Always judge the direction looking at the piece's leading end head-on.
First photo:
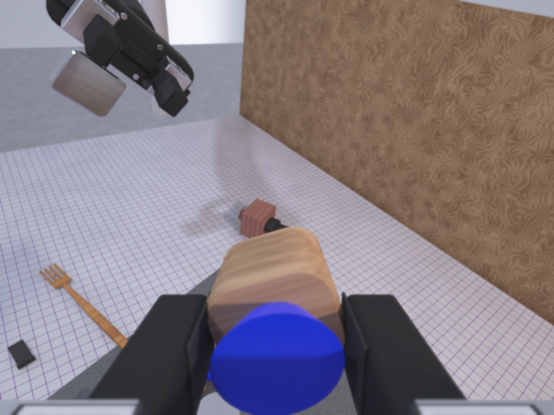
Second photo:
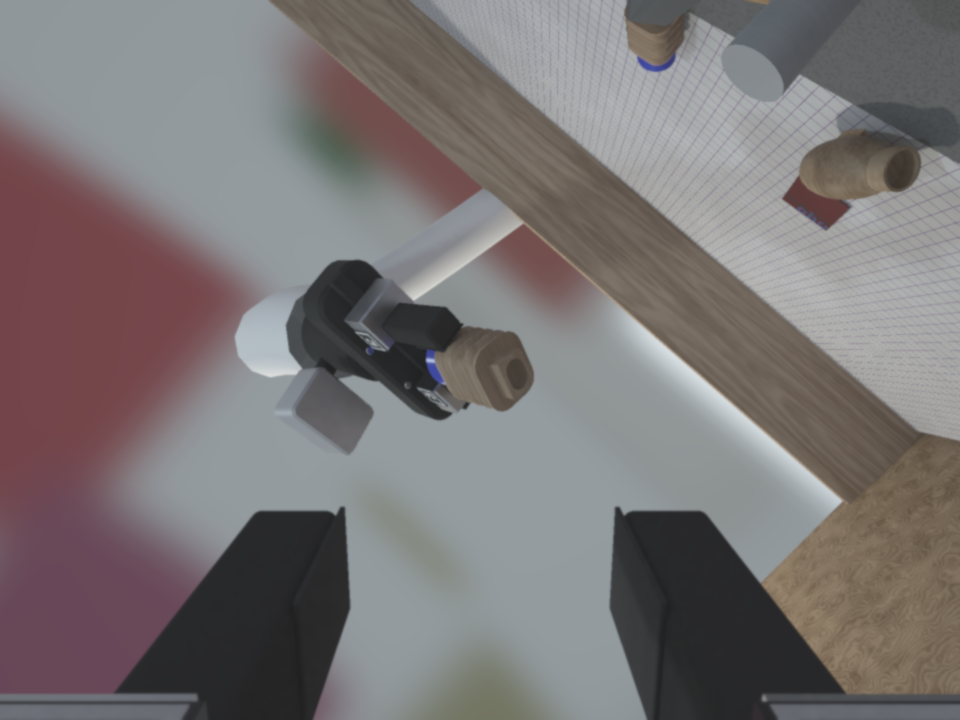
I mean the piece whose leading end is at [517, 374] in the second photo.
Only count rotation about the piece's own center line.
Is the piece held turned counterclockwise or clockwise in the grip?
Clockwise
